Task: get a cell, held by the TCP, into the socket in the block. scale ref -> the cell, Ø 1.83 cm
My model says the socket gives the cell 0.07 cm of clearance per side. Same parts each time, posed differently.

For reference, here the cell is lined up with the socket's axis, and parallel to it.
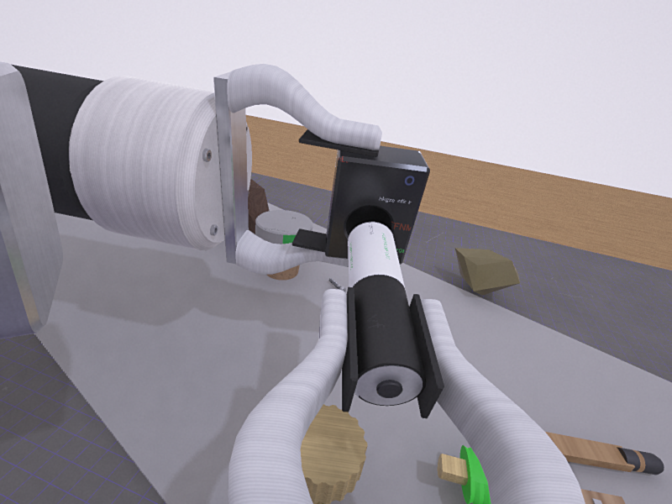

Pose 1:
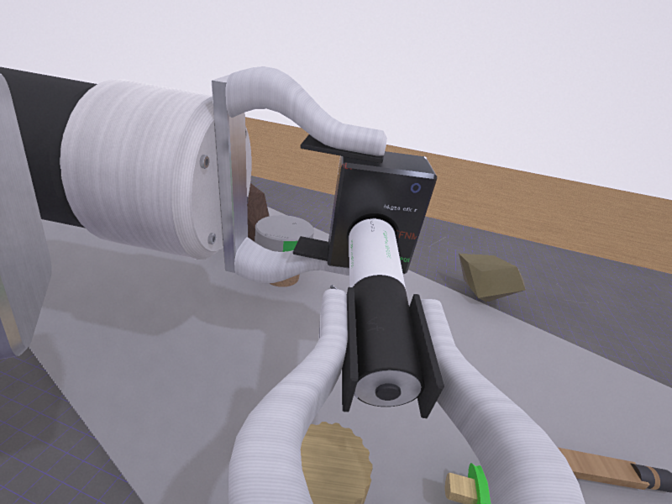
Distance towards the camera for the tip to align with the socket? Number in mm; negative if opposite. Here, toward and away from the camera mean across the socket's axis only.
-2

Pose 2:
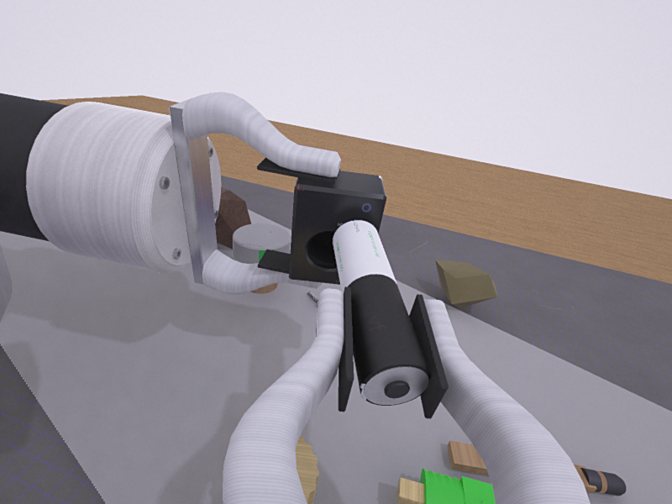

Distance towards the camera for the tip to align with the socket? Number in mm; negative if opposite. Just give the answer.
-10
